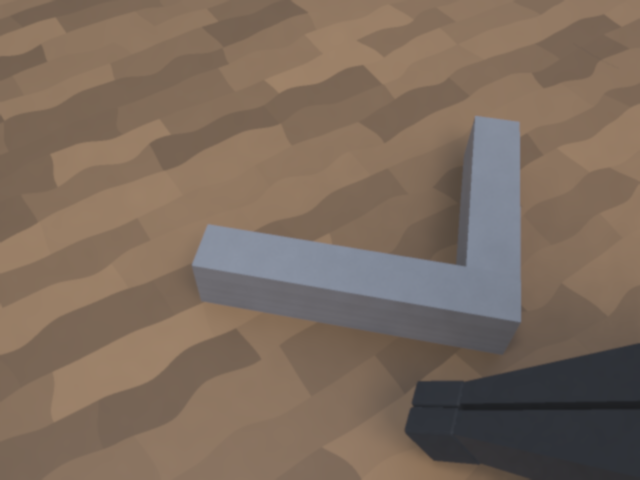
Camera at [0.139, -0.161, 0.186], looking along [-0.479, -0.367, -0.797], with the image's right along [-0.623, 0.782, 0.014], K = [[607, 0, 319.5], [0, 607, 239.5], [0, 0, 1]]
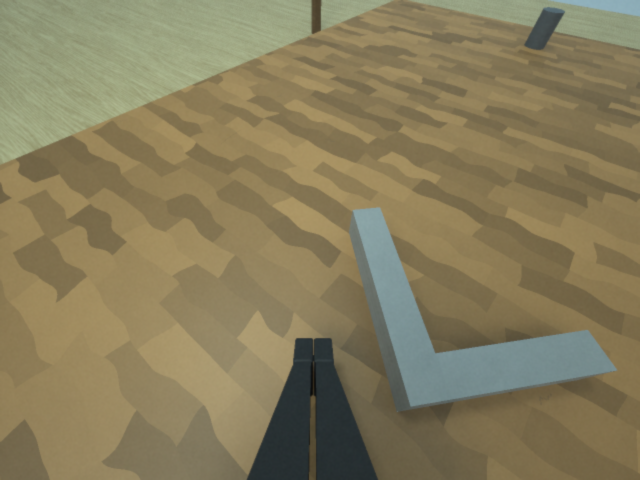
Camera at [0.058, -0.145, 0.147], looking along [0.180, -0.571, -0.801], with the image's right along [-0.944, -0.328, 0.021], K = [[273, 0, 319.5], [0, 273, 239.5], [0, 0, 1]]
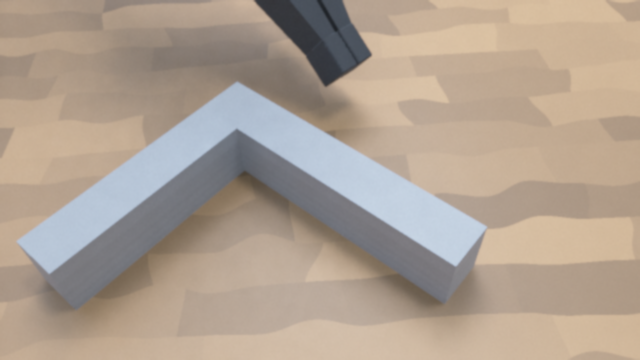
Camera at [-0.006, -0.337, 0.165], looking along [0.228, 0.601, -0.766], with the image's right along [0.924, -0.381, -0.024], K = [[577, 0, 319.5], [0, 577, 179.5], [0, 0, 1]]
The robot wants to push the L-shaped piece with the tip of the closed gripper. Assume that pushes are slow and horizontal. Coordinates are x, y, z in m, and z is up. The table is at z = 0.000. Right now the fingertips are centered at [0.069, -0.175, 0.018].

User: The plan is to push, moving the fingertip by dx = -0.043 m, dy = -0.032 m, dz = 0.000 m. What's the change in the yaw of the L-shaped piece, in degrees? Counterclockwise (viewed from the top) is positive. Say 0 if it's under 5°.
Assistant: 0

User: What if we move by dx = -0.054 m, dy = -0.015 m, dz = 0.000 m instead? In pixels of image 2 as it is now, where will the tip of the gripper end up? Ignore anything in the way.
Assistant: [438, 363]

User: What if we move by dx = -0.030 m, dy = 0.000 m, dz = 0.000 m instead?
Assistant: [379, 379]
